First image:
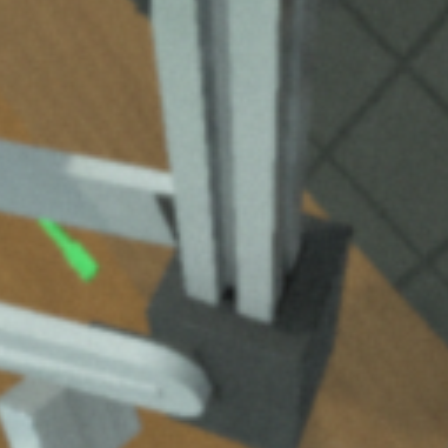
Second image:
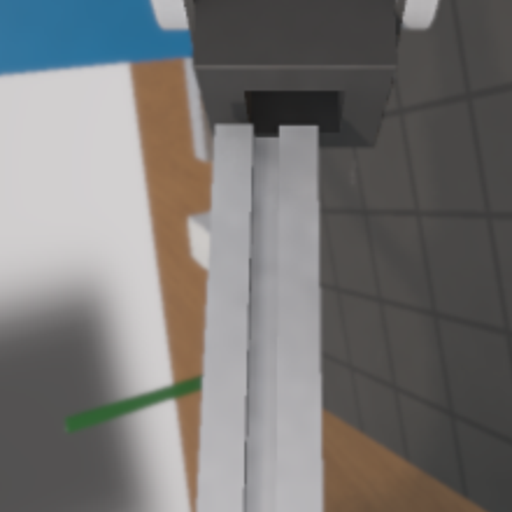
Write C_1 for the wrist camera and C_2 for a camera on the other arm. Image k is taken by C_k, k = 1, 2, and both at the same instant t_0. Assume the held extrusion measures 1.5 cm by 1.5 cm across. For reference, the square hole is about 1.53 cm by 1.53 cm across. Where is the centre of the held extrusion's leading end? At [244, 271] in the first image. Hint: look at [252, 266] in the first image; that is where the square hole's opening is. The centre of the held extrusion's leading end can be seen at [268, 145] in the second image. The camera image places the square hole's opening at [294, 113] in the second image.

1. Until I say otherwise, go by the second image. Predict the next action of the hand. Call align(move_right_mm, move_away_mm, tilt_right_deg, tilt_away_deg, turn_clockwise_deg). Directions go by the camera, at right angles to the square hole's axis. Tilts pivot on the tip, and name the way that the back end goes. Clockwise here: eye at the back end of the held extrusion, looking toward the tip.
align(4.2, -0.2, 0, 0, 0)
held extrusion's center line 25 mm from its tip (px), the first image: [242, 192]
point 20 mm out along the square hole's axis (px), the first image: [251, 207]
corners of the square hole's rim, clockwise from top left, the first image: [227, 220], [306, 244], [278, 316], [196, 289]
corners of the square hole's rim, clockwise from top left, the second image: [243, 90], [346, 90], [339, 133], [250, 133]
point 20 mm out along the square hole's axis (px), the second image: [294, 233]
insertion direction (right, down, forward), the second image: [0.00, -0.93, 0.36]
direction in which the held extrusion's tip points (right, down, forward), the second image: [0.00, -0.93, 0.36]
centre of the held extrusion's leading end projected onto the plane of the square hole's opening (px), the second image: [268, 113]
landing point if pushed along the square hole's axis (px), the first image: [244, 287]
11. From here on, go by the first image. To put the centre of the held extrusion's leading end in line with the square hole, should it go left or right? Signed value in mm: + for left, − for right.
-1
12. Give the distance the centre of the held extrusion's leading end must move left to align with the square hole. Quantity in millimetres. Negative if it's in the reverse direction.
-1
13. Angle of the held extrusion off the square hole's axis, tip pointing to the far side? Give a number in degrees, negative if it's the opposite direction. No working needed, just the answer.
0
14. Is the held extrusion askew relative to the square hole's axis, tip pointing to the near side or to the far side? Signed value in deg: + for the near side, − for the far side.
0
